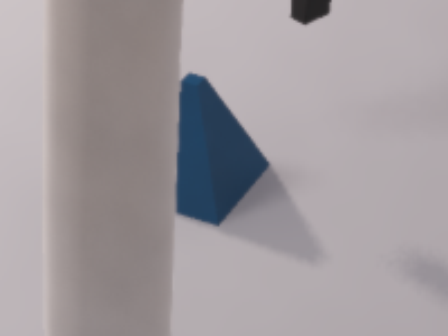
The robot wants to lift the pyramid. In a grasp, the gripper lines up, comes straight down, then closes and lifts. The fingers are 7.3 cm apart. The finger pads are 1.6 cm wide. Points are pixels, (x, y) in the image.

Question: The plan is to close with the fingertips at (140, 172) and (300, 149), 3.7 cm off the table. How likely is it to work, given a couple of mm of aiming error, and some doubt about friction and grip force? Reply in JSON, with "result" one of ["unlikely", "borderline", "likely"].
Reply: {"result": "unlikely"}
